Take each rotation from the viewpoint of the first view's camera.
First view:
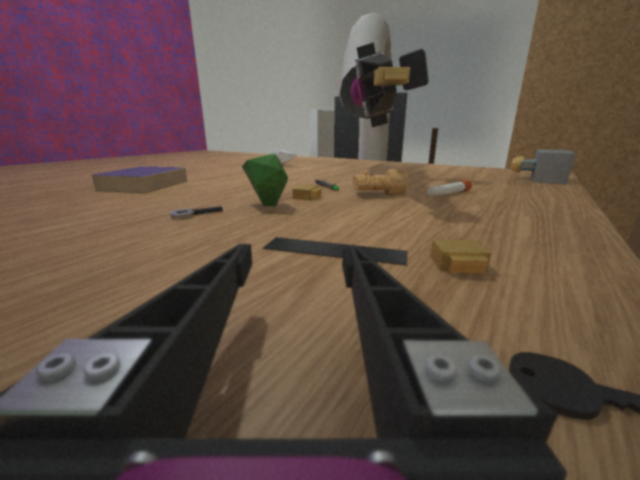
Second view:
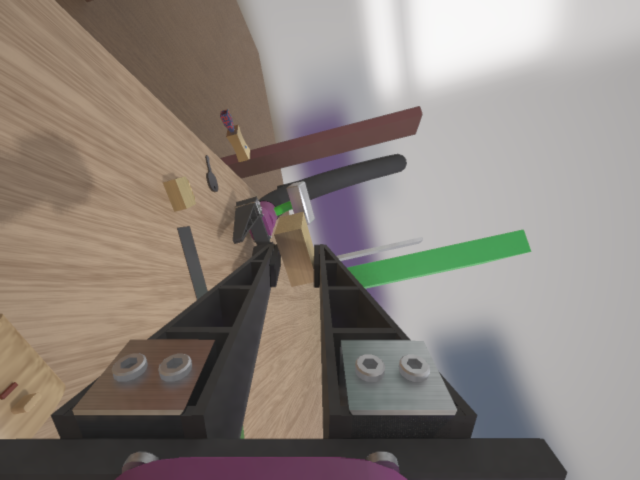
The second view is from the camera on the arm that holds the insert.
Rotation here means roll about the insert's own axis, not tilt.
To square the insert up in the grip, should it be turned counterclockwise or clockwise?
Counterclockwise
